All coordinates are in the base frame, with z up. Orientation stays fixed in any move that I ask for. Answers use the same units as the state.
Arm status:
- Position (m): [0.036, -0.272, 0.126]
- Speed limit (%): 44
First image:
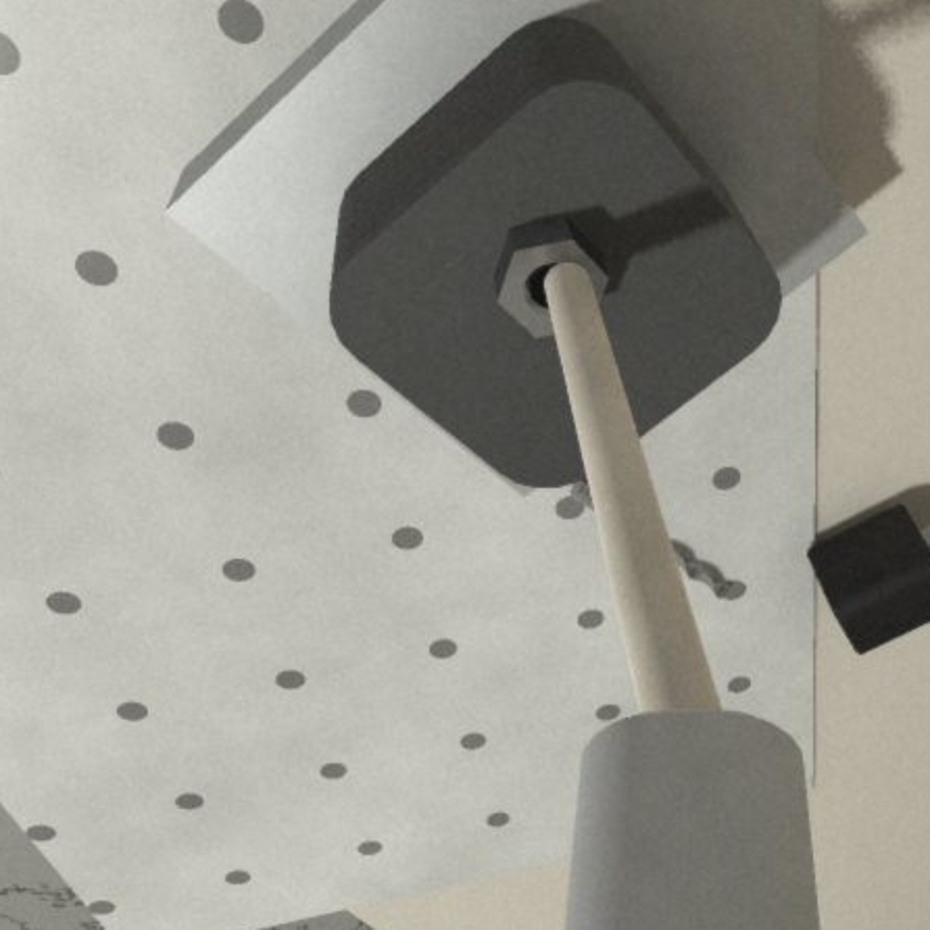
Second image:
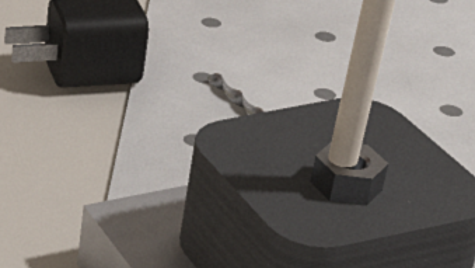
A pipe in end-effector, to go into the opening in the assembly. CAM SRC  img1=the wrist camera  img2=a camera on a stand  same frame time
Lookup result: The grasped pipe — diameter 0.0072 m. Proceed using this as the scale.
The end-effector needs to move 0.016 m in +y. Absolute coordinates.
[0.036, -0.256, 0.126]
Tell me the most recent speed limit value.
44%
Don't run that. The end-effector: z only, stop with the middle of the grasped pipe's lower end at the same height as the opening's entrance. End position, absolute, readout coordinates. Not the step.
[0.036, -0.272, 0.126]
